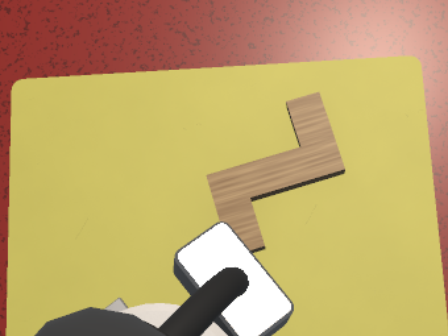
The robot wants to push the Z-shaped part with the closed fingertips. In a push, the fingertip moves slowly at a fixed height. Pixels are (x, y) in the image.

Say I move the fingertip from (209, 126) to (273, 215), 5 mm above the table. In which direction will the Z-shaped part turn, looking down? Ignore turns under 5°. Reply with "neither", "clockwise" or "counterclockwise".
counterclockwise
